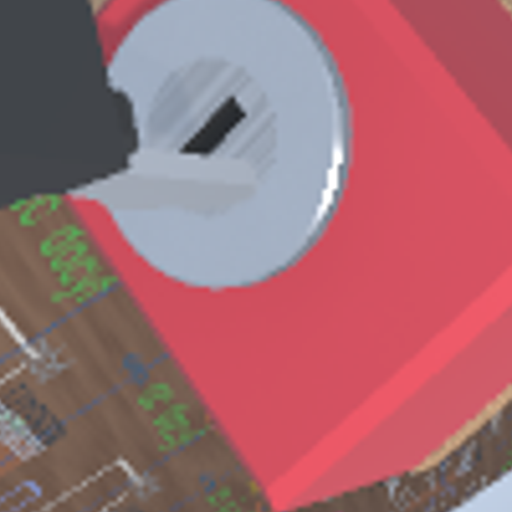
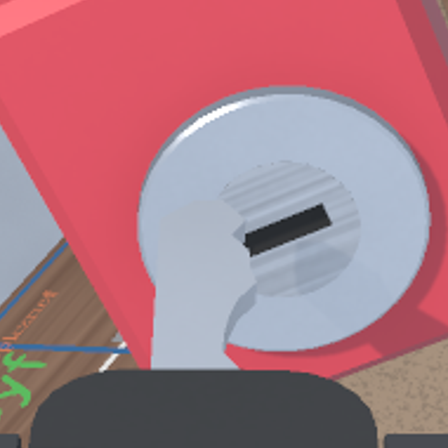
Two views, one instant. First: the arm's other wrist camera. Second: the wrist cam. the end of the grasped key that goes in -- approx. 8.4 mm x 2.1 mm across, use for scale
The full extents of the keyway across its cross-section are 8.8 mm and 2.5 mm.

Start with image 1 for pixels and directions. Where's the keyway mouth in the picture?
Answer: (208, 137)

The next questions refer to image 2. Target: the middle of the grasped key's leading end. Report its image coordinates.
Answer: (209, 210)

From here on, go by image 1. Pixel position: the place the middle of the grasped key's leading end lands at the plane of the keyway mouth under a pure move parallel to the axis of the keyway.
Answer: (290, 188)

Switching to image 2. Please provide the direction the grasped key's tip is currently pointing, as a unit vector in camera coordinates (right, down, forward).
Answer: [0.02, -0.65, 0.76]

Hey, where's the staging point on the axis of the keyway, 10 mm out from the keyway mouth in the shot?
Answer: (287, 286)

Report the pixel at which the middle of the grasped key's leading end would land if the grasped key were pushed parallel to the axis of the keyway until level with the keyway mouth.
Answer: (208, 165)

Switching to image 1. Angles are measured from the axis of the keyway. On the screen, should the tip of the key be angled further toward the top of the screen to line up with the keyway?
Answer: Yes

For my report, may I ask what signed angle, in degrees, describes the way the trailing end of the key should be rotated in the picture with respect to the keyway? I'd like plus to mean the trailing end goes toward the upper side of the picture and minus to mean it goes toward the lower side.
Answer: -4°

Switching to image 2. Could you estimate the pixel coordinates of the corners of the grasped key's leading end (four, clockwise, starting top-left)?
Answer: (194, 200), (223, 200), (223, 221), (194, 221)

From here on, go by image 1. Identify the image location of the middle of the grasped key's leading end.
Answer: (235, 189)

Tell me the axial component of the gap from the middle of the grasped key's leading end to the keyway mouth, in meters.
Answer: 0.0086

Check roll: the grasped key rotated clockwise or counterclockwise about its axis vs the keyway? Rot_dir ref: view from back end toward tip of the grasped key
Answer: clockwise

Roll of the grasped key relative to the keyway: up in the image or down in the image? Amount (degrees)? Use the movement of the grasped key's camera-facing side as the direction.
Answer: 25 degrees down

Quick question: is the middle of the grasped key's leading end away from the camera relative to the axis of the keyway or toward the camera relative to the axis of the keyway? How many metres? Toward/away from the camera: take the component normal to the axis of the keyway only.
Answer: 0.0087 m toward

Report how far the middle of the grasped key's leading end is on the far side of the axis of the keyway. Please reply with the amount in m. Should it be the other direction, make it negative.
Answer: -0.0087

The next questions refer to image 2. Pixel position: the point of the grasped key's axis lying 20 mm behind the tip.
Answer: (206, 348)

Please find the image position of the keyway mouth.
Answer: (283, 231)

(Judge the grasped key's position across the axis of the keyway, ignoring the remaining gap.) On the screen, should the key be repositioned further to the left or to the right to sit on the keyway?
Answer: It should be repositioned further to the right.
